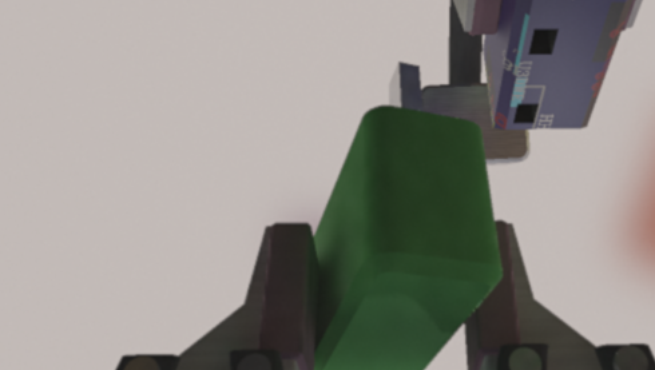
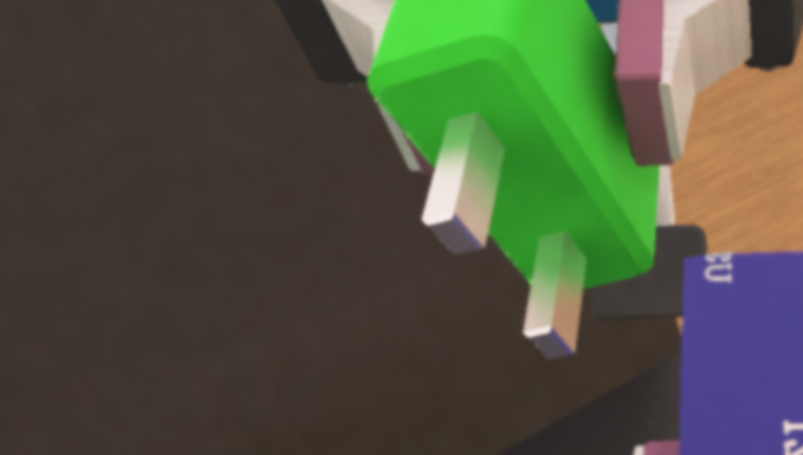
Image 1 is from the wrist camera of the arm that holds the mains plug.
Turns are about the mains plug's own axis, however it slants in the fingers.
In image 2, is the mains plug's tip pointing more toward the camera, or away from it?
Toward
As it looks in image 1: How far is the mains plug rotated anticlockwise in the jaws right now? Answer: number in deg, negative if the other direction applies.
-17.0
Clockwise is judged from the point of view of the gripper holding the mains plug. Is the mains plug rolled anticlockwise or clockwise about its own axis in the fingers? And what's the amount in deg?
17.0° clockwise
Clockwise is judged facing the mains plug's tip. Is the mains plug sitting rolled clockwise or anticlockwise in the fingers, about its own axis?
Anticlockwise
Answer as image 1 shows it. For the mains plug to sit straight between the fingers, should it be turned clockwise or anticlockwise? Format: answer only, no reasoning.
Anticlockwise
